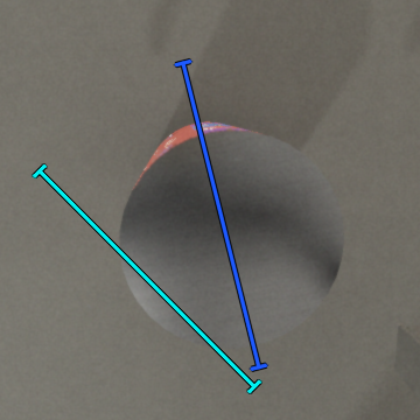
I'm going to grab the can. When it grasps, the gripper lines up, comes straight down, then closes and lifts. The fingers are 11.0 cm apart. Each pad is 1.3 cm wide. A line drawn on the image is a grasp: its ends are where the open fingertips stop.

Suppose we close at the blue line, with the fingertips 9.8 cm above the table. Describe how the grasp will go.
It's held firmly, and lifts cleanly.
